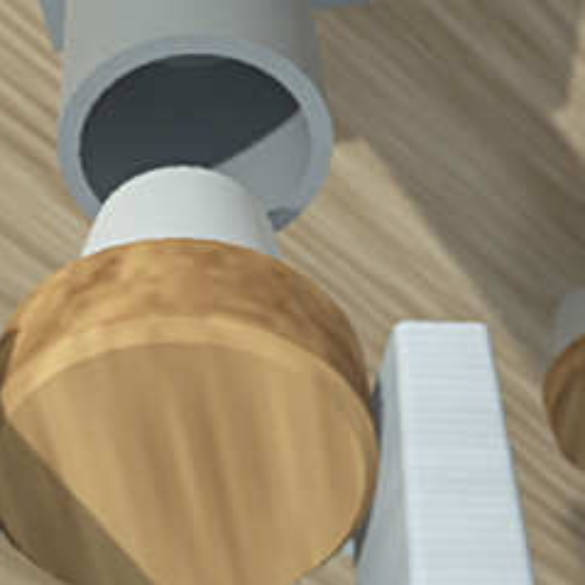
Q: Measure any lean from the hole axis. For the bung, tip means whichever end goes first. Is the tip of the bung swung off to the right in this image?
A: Yes.
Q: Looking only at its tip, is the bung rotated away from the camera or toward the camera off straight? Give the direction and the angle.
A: Away from the camera, 8°
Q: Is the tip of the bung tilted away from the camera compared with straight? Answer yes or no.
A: yes
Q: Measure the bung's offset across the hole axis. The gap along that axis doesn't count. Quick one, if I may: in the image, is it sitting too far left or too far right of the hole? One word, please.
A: left
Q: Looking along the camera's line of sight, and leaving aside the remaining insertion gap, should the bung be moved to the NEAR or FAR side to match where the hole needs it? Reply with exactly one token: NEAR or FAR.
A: NEAR
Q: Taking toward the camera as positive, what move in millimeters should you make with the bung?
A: 3 mm
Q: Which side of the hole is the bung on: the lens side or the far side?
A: the far side
